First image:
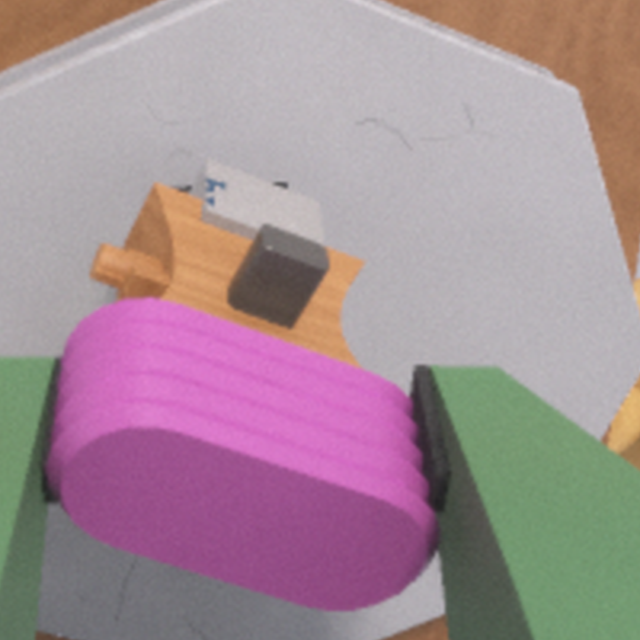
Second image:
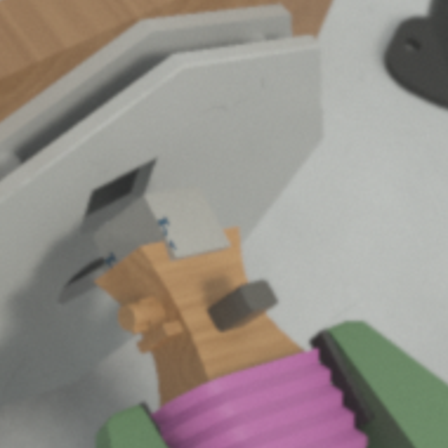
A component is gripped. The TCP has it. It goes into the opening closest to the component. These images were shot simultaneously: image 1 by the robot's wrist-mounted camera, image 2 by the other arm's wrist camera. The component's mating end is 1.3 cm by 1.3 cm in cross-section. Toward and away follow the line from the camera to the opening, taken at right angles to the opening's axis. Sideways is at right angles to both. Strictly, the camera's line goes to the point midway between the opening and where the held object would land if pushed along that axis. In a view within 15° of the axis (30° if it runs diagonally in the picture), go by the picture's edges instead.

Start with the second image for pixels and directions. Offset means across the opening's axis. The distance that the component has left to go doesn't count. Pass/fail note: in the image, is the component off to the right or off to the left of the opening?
Off to the right
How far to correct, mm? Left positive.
2 mm
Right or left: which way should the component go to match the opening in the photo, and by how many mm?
Left, 2 mm
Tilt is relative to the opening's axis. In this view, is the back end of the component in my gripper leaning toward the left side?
Yes
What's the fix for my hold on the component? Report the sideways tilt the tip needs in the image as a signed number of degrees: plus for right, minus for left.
-13°
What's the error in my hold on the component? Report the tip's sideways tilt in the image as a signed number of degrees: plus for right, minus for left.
13°
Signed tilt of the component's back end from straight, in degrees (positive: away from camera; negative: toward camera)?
+7°
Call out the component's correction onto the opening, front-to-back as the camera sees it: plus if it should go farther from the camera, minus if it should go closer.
+3 mm
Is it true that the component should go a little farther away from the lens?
Yes
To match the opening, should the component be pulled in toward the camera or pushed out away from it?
Pushed out
